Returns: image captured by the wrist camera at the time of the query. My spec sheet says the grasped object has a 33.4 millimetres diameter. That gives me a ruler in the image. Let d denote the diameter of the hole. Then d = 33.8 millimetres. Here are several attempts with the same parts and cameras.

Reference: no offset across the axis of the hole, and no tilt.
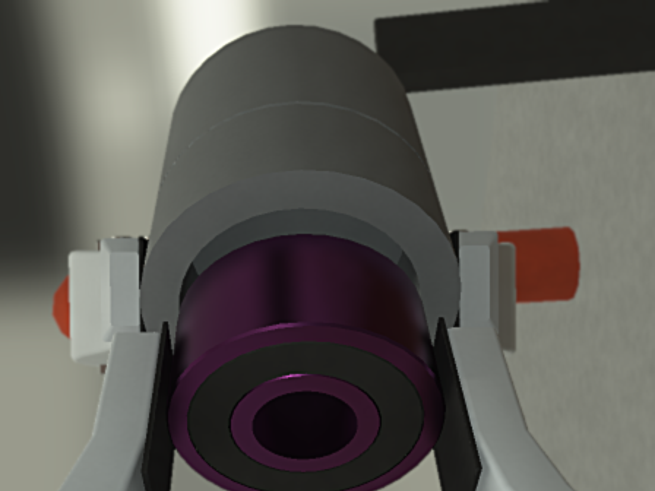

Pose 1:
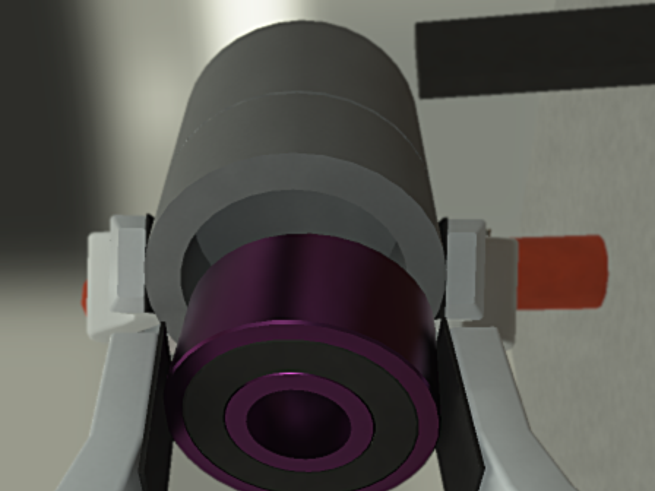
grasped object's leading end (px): x=308, y=335
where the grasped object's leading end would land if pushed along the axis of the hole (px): x=309, y=278
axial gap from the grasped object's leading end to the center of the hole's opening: 12.4 mm

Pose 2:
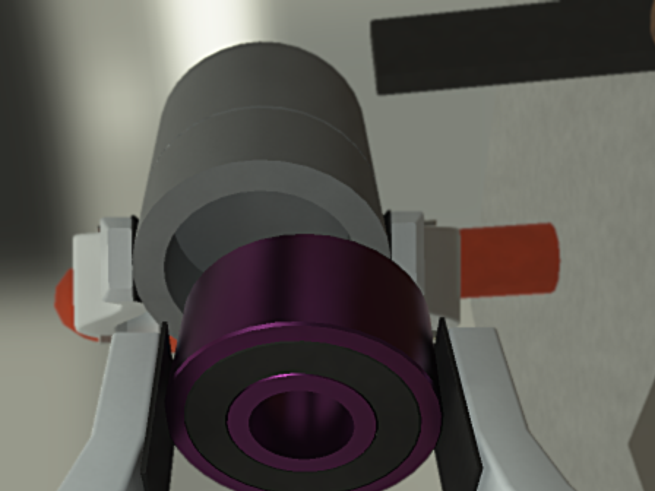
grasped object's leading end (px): x=304, y=335
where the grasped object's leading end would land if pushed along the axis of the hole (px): x=298, y=217
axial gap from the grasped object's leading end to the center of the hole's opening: 28.2 mm

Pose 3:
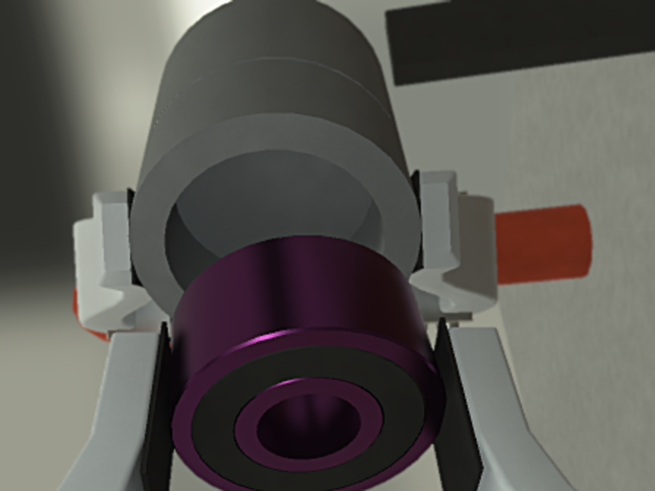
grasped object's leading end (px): x=294, y=334
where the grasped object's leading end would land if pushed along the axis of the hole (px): x=291, y=249
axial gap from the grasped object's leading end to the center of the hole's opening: 19.3 mm

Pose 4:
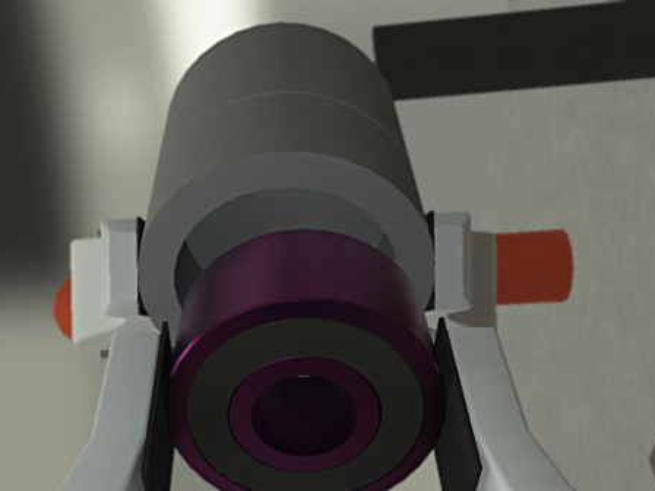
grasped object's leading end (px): x=301, y=339
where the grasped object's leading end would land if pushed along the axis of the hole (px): x=298, y=276
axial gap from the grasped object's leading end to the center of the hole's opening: 14.0 mm

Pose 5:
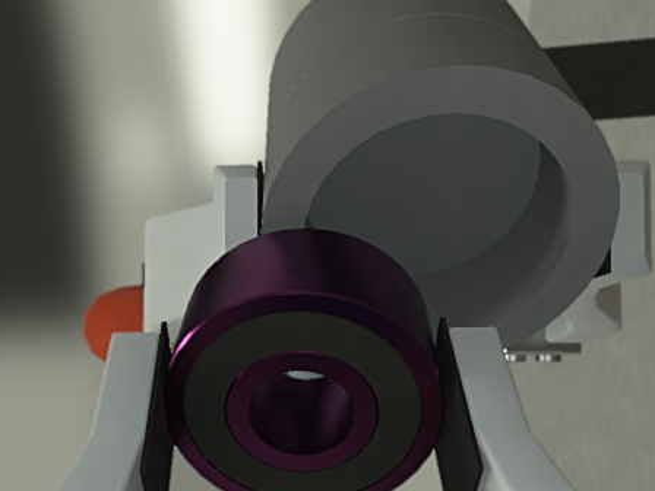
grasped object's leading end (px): x=305, y=341
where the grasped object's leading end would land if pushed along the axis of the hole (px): x=304, y=321
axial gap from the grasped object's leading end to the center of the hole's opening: 4.4 mm

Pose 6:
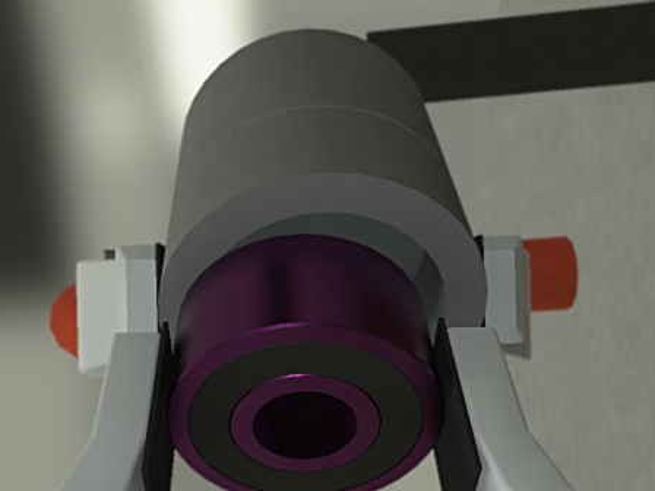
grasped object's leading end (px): x=300, y=335
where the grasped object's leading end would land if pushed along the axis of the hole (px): x=299, y=323
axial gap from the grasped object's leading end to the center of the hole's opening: 2.5 mm

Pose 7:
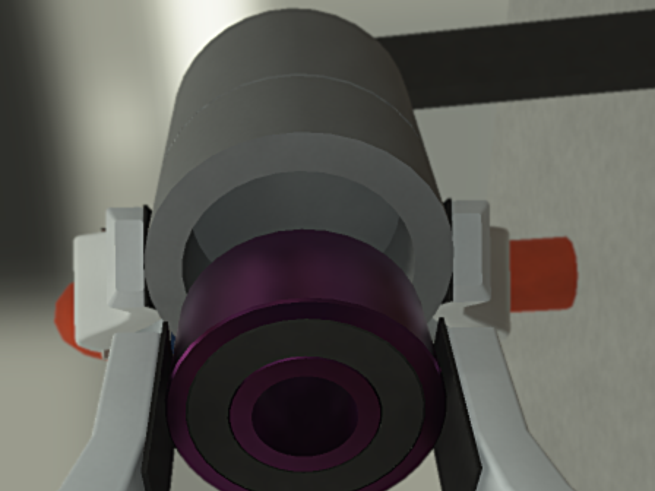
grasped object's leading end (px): x=300, y=339
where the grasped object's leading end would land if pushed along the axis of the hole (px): x=297, y=286
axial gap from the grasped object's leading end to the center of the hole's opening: 11.7 mm
